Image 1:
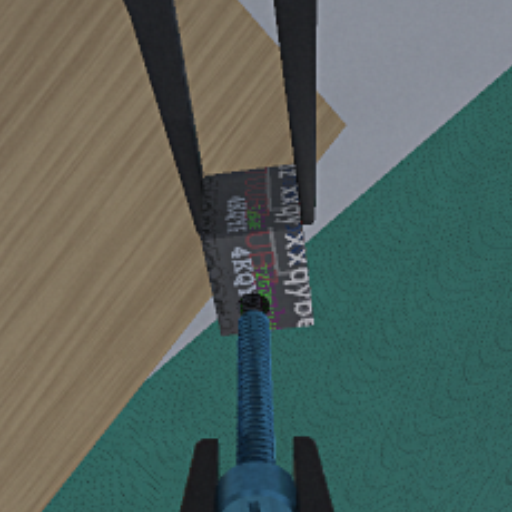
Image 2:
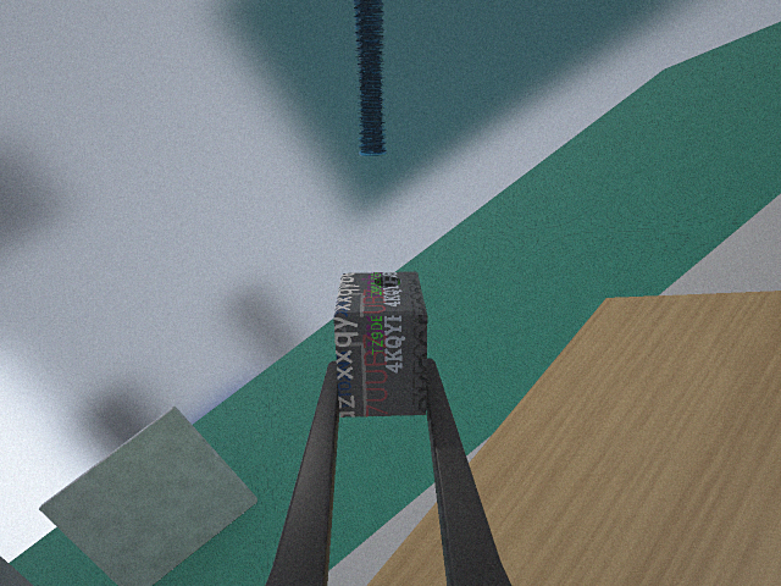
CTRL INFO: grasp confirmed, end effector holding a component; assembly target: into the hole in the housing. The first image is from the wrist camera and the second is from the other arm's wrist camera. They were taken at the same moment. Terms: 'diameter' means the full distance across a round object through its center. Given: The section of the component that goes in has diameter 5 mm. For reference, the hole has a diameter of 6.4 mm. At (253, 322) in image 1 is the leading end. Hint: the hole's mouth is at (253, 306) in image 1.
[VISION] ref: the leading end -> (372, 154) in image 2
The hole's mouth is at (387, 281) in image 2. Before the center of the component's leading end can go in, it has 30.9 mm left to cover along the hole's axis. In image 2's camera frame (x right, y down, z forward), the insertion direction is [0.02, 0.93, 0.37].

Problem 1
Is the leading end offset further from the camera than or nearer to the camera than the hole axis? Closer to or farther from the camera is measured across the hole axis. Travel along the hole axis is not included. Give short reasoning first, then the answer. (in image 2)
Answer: Image 2: leading end at (372, 154), hole at (387, 281)
Image 1: leading end at (253, 322), hole at (253, 306)
Let g be the gap along the axis, d the offset away from image 2's camera, and s the offset to the right in image 2
s ≈ -2.4 mm
In image 2 it looks 21.7 mm out along the axis: 0.93 g + 0.37 d = 21.7
In image 1 it looks 2.4 mm out along the axis: 0.58 g + 0.81 d + 0.1 s = 2.4
Solving: g = 30.8 mm, d = -18.8 mm
Final answer: Nearer

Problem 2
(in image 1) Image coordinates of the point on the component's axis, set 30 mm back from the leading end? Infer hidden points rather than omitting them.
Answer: (256, 466)

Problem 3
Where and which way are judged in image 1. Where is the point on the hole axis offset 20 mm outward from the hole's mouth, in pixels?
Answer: (254, 372)

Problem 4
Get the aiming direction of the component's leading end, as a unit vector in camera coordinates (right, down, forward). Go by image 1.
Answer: [-0.03, -0.59, 0.81]

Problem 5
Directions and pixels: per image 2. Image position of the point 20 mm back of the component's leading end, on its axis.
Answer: (369, 22)

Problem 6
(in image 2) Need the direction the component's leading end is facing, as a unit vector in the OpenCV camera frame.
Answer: [0.02, 0.93, 0.37]

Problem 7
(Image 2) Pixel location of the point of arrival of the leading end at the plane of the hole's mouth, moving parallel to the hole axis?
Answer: (377, 317)

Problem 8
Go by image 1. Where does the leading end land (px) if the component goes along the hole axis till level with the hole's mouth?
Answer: (252, 220)

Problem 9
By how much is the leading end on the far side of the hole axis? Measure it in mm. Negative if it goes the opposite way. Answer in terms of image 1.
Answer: -19.2

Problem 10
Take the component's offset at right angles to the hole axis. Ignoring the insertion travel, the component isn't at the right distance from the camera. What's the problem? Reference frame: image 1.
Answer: It's too close to the camera.
